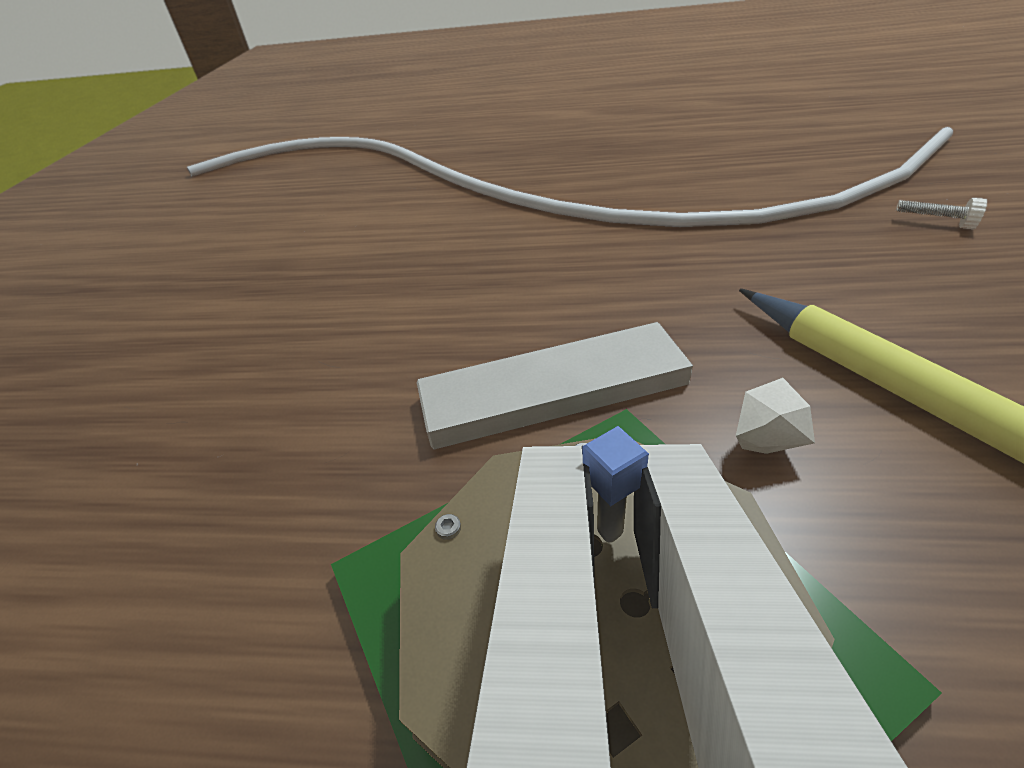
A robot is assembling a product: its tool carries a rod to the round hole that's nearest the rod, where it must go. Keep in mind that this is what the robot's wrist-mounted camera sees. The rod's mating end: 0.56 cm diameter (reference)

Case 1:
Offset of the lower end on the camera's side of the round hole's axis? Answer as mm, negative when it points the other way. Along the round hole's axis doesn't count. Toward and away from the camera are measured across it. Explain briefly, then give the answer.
Lower end at x=609, y=536, round hole at x=588, y=545
Gap along the axis ≈ 2.3 mm
Pushed straight in, it lands at x=609, y=542
Its miss has a component of 4.7 px farther from the camera
Scale that way ≈ 4.08 px/mm
Offset = 4.7 / 4.08 = 1.2 mm
Answer: -1.2
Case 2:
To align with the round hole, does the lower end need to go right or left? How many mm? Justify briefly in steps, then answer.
Lower end at x=609, y=536, round hole at x=588, y=545
Gap along the axis ≈ 2.3 mm
Pushed straight in, it lands at x=609, y=542
Its miss has a component of 20.5 px right
Scale that way ≈ 4.68 px/mm
Offset = 20.5 / 4.68 = 4.4 mm
Answer: Left, 4.4 mm
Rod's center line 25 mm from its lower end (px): x=614, y=462
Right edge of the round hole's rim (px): x=602, y=546
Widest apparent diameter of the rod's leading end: 14 px
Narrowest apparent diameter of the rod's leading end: 12 px
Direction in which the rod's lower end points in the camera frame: [0.09, 0.72, 0.68]
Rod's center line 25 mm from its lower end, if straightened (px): x=614, y=462
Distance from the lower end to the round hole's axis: 4.5 mm
